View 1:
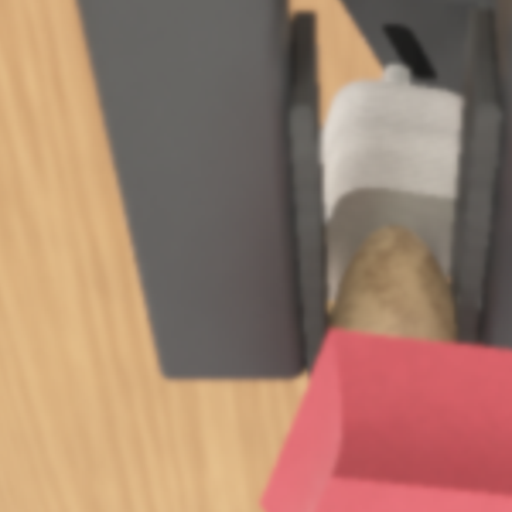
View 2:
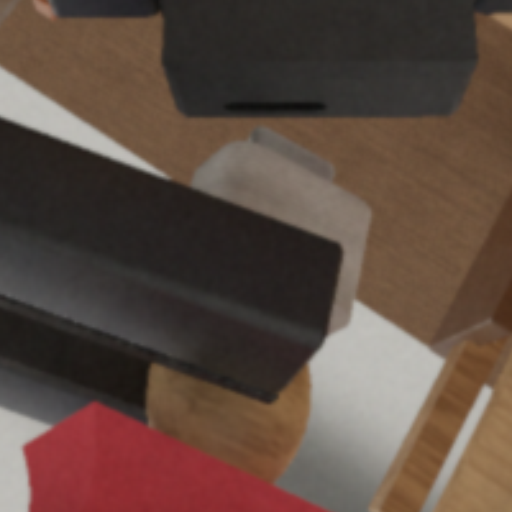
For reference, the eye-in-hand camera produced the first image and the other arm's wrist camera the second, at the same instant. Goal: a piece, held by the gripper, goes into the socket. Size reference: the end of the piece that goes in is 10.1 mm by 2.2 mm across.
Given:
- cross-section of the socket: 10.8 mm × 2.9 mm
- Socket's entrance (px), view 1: (410, 53)
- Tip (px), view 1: (385, 100)
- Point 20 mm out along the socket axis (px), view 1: (358, 258)
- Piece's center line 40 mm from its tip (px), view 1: (393, 495)
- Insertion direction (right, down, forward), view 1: [0.24, -0.94, 0.26]
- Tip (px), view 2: (293, 149)
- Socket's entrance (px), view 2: (274, 106)
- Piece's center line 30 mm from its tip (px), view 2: (219, 435)
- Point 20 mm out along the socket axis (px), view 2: (275, 307)
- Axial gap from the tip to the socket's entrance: 3.9 mm
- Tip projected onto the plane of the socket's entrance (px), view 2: (293, 112)
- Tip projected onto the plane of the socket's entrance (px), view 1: (394, 61)
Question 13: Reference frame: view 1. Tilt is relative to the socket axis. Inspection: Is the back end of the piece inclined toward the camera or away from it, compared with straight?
The back end is inclined 19° toward the camera.
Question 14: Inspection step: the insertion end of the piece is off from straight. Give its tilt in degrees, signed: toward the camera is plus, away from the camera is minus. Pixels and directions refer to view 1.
-19°
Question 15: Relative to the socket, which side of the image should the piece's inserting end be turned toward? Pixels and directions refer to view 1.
Right
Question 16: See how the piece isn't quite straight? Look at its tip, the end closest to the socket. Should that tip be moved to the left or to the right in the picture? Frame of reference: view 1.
Right
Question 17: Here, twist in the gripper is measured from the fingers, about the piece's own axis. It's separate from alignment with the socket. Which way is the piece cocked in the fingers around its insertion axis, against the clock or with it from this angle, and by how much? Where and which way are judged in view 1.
With the clock, 14°
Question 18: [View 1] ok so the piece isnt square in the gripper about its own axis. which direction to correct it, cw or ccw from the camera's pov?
ccw
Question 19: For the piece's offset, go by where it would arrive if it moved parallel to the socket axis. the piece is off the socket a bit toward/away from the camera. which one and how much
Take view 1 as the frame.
away, 2.6 mm
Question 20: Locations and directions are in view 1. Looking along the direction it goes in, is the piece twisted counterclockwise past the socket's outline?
No.
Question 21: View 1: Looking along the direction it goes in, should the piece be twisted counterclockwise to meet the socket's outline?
Yes.
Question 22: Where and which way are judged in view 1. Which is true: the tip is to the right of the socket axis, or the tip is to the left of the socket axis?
Left
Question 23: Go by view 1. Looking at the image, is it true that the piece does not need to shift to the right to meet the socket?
No
